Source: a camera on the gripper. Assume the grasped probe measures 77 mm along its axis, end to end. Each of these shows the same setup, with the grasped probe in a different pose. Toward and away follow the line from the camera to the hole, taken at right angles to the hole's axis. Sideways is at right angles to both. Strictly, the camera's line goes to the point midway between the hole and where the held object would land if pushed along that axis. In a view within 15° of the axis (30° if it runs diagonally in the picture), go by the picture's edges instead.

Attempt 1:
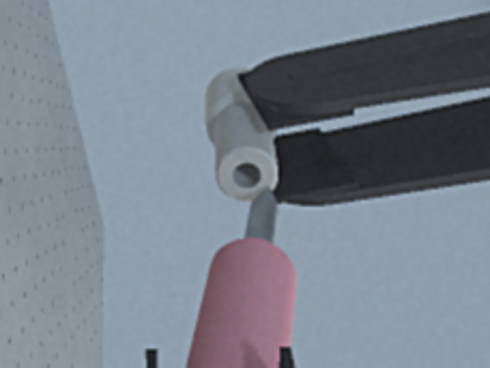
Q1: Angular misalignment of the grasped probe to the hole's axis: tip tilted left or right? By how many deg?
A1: right, 9 degrees
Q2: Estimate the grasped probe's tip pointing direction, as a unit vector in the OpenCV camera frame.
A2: [0.18, -0.31, 0.93]

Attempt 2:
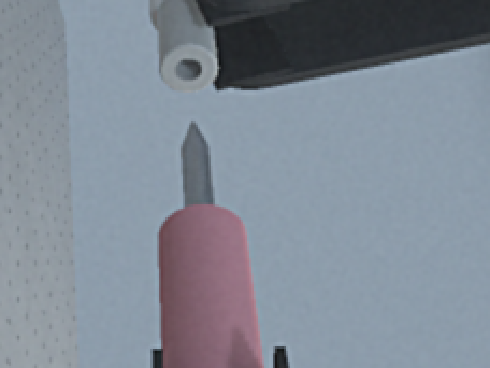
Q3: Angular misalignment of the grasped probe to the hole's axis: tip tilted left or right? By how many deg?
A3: 0 degrees
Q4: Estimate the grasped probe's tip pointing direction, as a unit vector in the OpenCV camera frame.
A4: [-0.02, -0.51, 0.86]

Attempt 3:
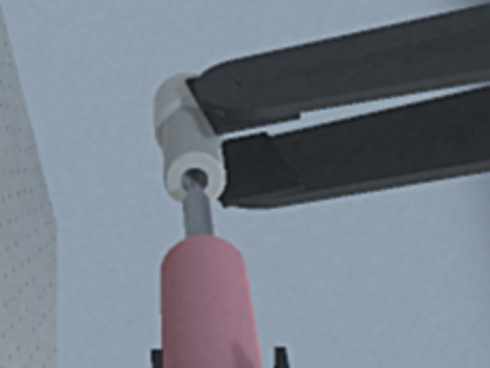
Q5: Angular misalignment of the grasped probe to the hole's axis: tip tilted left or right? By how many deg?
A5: 0 degrees
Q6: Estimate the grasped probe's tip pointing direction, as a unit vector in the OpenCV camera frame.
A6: [-0.01, -0.32, 0.95]

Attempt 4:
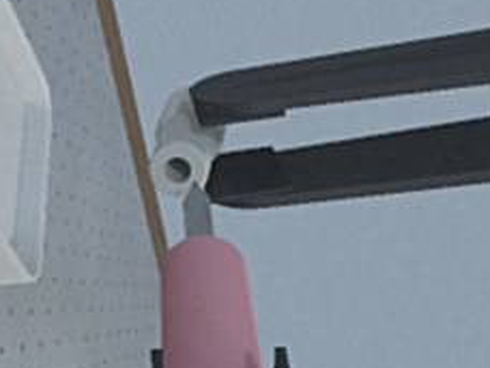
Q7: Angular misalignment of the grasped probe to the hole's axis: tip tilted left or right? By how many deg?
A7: left, 10 degrees
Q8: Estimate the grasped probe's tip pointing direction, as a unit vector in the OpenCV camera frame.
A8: [-0.01, -0.32, 0.95]

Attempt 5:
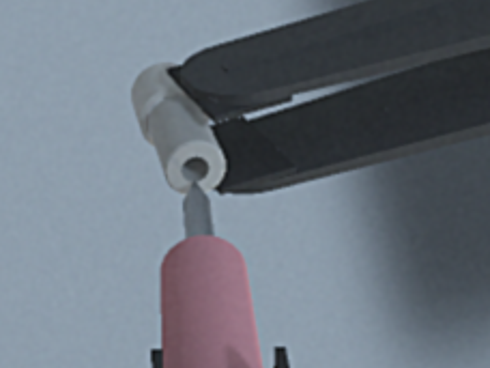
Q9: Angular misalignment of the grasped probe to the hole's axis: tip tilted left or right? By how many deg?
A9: right, 8 degrees
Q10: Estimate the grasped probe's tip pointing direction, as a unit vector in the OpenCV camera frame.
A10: [-0.01, -0.32, 0.95]

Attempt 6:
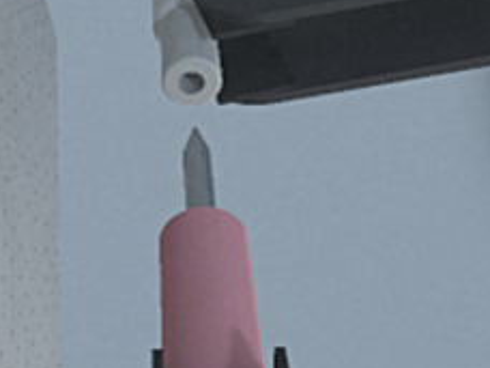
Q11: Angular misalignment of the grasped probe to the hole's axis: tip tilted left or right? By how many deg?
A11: 0 degrees
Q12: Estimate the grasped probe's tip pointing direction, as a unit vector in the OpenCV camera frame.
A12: [-0.01, -0.49, 0.87]

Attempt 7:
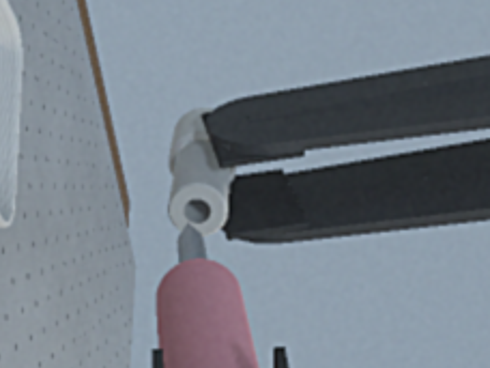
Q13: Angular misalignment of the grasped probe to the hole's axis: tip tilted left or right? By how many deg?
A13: left, 6 degrees
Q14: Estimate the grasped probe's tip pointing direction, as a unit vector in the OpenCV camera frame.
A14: [-0.03, -0.19, 0.98]
